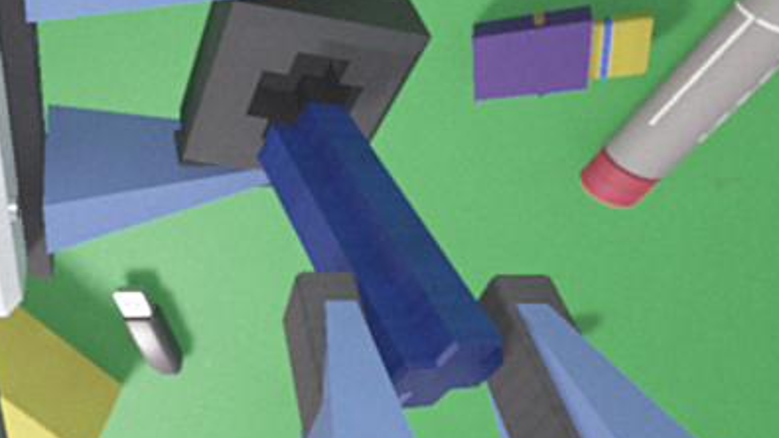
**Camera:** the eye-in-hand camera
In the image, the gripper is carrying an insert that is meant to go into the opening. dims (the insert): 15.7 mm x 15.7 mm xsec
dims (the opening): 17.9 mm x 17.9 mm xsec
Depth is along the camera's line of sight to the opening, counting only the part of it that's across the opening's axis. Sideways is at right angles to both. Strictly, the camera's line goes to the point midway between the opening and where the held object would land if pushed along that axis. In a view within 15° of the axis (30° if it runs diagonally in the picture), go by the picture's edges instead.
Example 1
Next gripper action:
Tilt the insert's back end 11 degrees left and 7 degrees toward the camera, pivoting on its tip. Move the insert 1.6 mm right and 3.4 mm toward the camera. Then guide it straight in.
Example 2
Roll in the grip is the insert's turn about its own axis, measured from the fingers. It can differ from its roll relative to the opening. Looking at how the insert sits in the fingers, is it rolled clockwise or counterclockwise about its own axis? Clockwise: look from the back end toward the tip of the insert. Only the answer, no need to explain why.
Clockwise
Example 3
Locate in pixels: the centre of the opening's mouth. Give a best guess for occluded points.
(303, 101)
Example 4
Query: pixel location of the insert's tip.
(303, 140)
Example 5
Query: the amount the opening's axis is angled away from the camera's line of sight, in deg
37 degrees
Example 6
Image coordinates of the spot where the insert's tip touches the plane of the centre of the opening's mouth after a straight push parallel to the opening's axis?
(298, 119)
